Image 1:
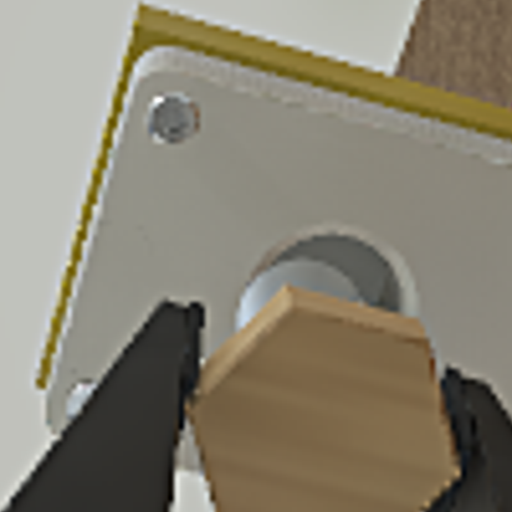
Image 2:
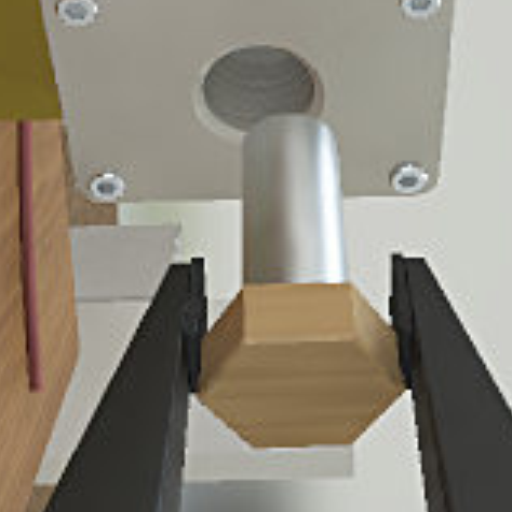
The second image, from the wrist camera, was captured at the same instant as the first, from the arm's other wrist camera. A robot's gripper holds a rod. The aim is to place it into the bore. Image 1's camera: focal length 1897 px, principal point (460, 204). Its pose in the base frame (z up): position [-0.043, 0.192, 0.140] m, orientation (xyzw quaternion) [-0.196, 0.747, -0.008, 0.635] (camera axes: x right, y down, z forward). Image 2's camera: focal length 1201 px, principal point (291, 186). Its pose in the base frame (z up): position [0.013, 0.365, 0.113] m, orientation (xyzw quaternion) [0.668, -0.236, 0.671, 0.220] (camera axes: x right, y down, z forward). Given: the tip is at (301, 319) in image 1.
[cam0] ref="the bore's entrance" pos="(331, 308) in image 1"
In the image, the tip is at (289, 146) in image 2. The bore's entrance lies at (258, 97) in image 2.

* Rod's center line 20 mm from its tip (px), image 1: (310, 365)
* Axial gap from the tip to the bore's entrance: 11.3 mm

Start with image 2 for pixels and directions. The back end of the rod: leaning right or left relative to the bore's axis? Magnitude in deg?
1° right

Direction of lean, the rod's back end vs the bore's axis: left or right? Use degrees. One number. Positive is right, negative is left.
1
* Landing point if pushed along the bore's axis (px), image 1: (294, 296)
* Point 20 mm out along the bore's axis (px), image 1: (346, 352)

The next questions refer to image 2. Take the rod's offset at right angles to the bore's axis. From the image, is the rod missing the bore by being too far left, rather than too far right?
No

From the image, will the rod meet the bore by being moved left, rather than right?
Yes

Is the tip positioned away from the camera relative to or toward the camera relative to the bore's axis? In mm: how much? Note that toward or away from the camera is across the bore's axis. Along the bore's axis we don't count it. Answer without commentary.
0.2 mm away
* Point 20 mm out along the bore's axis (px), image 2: (257, 185)
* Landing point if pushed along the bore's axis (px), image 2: (288, 98)
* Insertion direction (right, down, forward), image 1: [-0.15, -0.19, 0.97]
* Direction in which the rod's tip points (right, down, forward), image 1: [-0.13, -0.18, 0.98]

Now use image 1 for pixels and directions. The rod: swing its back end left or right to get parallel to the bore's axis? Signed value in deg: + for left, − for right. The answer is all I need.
-1
